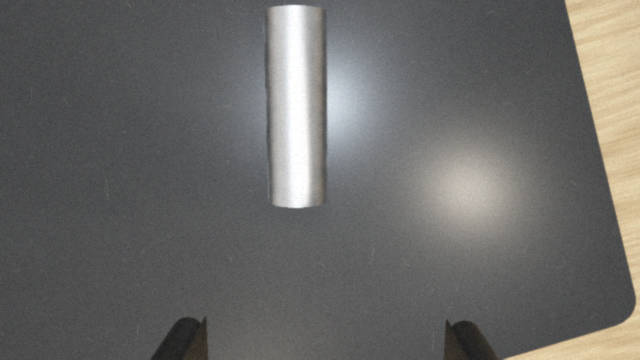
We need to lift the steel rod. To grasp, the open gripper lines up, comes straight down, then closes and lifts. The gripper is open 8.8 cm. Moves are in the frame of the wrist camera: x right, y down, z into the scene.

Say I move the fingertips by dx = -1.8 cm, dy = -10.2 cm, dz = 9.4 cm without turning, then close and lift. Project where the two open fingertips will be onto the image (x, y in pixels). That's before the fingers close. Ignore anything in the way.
(217, 109) and (368, 109)

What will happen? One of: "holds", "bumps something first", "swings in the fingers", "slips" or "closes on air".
holds
